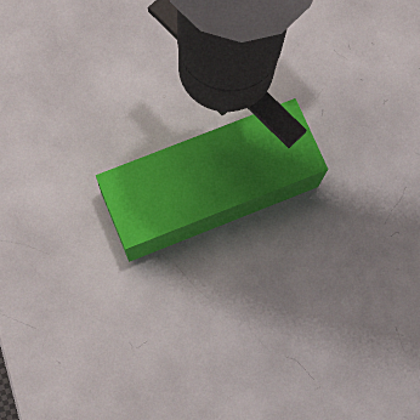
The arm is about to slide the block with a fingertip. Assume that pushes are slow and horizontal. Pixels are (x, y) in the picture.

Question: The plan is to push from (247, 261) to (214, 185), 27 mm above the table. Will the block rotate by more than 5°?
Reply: No
